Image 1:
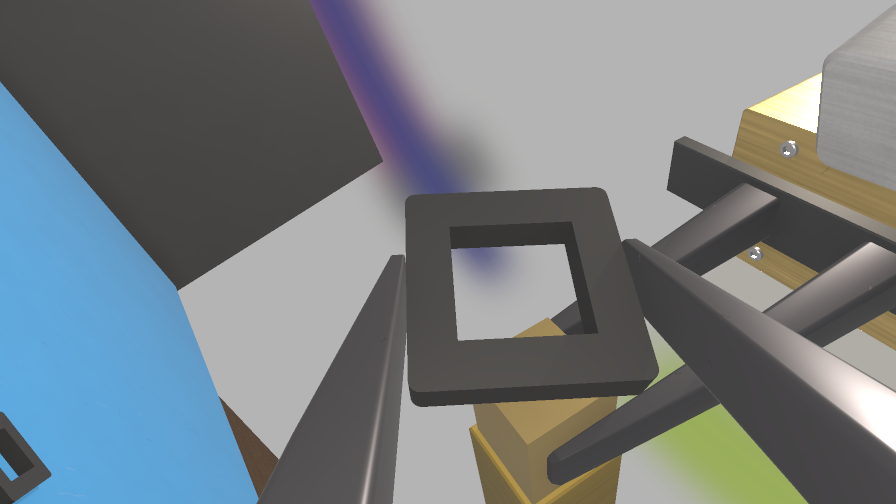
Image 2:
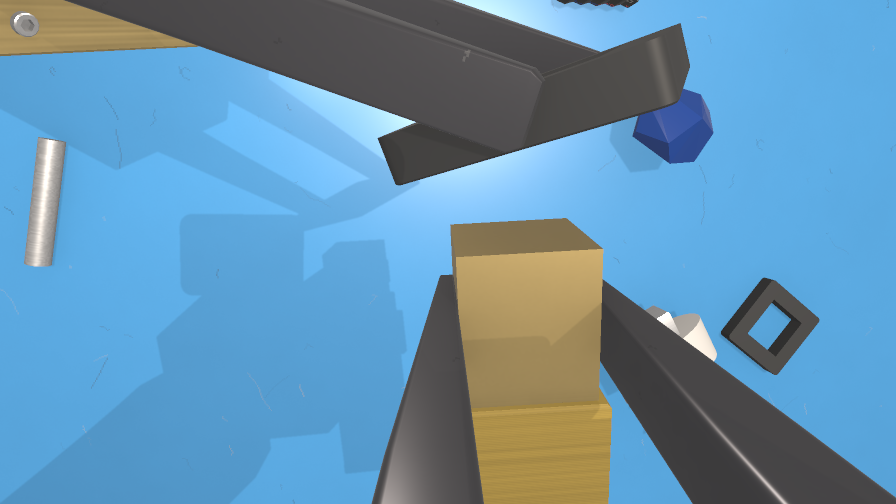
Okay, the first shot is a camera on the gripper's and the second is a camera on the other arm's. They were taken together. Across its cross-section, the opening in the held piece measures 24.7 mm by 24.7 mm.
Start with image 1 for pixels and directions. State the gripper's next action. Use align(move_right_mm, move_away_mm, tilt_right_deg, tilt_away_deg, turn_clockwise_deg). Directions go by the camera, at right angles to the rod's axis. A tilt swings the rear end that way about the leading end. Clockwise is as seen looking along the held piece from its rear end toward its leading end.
align(3.8, -5.0, -9, 14, -28)

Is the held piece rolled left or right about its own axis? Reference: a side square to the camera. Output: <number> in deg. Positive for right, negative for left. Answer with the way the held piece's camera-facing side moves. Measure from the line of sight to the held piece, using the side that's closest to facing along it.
18.1

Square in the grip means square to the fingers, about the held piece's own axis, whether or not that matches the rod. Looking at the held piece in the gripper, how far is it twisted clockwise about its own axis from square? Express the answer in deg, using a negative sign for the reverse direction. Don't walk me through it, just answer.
0.4
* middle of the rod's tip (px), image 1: (538, 374)
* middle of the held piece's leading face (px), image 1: (514, 297)
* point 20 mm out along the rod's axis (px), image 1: (535, 312)
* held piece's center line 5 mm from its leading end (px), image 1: (517, 284)
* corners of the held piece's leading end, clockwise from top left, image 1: (407, 218), (596, 210), (647, 395), (410, 408)
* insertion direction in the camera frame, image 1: [0.14, 0.75, 0.64]
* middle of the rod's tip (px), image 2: (517, 235)
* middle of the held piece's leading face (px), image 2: (552, 122)
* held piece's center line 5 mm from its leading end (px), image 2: (543, 93)
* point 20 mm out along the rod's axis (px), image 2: (516, 120)
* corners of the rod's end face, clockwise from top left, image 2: (450, 224), (566, 218), (603, 248), (455, 257)
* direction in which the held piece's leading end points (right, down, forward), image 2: [0.34, 0.91, 0.25]
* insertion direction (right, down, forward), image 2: [0.05, 0.96, 0.27]
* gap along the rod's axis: 19 mm
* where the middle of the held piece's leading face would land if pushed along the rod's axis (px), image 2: (552, 232)
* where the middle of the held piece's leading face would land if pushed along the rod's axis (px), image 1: (519, 356)

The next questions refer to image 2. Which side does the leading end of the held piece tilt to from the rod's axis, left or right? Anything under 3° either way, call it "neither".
right
